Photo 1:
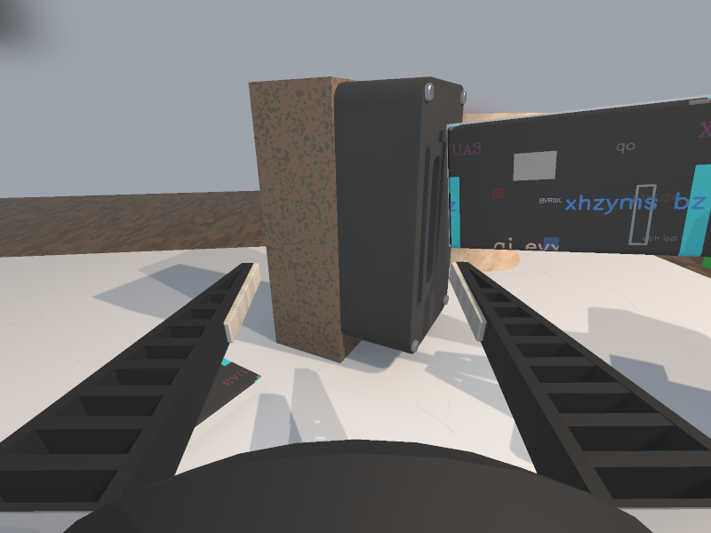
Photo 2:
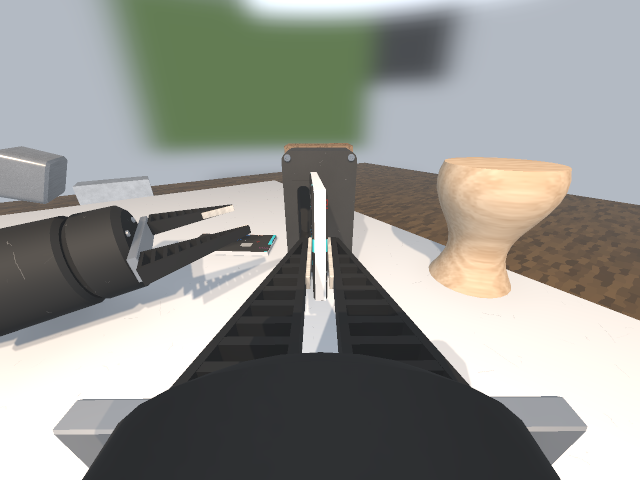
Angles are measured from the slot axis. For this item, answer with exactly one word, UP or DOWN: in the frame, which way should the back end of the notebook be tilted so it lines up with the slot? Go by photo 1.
DOWN
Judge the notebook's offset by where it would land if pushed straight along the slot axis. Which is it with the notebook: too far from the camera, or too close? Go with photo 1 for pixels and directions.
Too far from the camera, 5.9 mm.
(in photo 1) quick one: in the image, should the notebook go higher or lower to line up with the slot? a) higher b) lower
b
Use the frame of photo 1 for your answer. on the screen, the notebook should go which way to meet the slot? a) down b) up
a
